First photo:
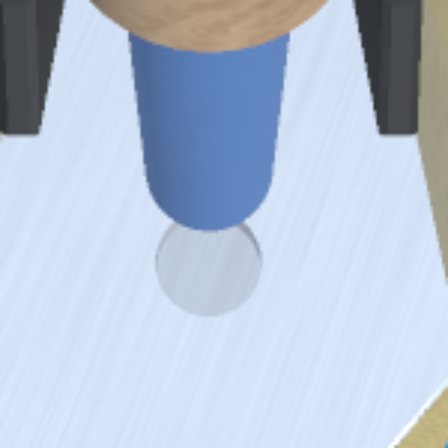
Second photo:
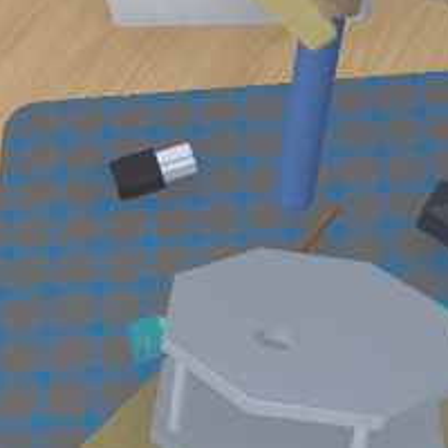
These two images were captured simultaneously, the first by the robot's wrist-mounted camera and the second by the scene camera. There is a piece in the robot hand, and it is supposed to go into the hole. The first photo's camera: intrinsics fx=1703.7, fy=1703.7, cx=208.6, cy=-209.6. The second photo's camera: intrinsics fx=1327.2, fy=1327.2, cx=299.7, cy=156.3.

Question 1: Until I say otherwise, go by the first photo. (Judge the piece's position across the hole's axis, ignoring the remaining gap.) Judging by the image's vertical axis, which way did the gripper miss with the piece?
Down
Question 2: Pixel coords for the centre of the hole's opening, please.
[208, 262]
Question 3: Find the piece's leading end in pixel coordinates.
[209, 169]
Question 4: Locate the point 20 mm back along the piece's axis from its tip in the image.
[209, 109]
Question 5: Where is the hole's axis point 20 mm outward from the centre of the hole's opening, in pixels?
[208, 224]
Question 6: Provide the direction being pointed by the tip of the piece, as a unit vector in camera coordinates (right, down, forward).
[0.00, 0.47, 0.88]
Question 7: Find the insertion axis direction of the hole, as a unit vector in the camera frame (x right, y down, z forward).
[0.00, 0.47, 0.88]
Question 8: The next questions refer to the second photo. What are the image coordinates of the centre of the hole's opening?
[275, 338]
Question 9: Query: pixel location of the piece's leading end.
[292, 203]
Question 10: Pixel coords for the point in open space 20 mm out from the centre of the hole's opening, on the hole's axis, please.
[284, 285]
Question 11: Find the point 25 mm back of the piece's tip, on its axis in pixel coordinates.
[304, 130]
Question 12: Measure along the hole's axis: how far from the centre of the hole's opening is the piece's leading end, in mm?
50 mm
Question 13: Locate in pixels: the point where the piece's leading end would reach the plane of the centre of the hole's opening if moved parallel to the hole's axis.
[270, 337]
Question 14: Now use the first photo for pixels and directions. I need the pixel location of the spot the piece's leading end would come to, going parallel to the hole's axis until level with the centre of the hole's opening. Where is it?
[209, 275]
